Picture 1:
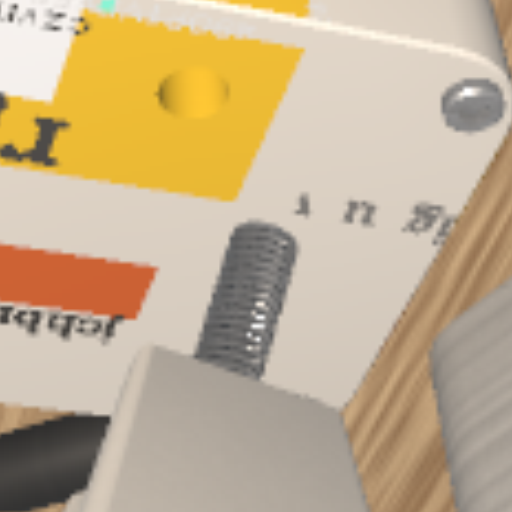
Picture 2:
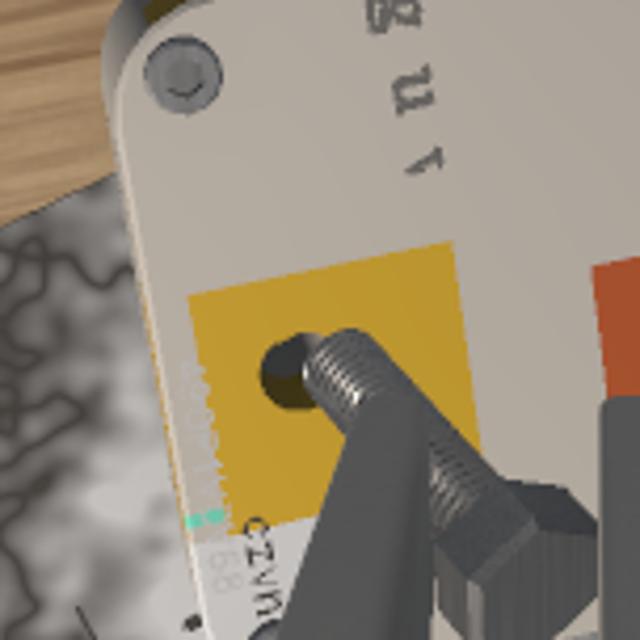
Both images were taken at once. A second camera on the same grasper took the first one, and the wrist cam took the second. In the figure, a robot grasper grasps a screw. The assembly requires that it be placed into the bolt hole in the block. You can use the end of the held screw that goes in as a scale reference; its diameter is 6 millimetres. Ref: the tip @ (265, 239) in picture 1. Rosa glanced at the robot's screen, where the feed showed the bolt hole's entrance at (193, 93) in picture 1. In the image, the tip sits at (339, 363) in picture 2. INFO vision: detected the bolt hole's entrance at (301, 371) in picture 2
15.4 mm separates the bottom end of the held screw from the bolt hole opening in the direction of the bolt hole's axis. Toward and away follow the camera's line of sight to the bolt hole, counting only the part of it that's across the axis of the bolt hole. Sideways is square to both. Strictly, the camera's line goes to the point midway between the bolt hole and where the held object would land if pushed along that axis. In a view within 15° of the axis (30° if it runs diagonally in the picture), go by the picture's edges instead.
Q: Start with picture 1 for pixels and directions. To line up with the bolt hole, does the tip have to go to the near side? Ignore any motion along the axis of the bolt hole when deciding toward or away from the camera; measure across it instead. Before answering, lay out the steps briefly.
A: Picture 1: tip at (265, 239), bolt hole at (193, 93)
Picture 2: tip at (339, 363), bolt hole at (301, 371)
Let g be the gap along the axis, d the offset away from picture 1's camera, and s the offset to the right in picture 1
s ≈ 5.1 mm
In picture 1 it looks 12.9 mm out along the axis: 0.7 g + 0.72 d - 0.02 s = 12.9
In picture 2 it looks 2.6 mm across the axis (right is positive): 0.99 d - 0.12 s = 2.6
Solving: g = 15.2 mm, d = 3.2 mm
Final answer: Yes

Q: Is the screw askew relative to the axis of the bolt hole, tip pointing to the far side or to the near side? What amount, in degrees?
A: Near side, 9 deg

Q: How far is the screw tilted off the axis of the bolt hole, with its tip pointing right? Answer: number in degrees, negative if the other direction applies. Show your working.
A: Tip at (265, 239)
10 mm back along its center line: (235, 340)
If it were straight, that would be at (275, 332)
The difference has a component of 40.4 px left
At about 12.34 px/mm, that's 40.4 / 12.34 = 3.3 mm
Its rear end leans asin(3.3 / 10) = 19° that way, so its tip points right
Final answer: +19

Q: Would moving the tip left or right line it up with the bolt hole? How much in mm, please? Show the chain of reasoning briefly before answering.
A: Tip at (265, 239), bolt hole at (193, 93)
Gap along the axis ≈ 15.4 mm
Pushed straight in, it lands at (252, 113)
Its miss has a component of 56.4 px right
Scale that way ≈ 11.05 px/mm
Offset = 56.4 / 11.05 = 5.1 mm
Final answer: Left, 5.1 mm
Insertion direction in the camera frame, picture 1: [-0.08, -0.69, 0.72]
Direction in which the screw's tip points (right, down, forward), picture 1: [0.24, -0.77, 0.59]
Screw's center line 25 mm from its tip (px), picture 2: (517, 565)
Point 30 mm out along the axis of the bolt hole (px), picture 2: (371, 529)
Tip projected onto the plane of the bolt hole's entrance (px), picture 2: (305, 296)

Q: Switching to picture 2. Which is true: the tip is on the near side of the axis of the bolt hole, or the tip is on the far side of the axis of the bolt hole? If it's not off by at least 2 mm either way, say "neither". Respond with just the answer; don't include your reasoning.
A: Near side

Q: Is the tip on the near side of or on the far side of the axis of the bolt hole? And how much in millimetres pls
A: Near side, 5.4 mm

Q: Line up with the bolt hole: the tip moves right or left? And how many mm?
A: Left, 2.7 mm
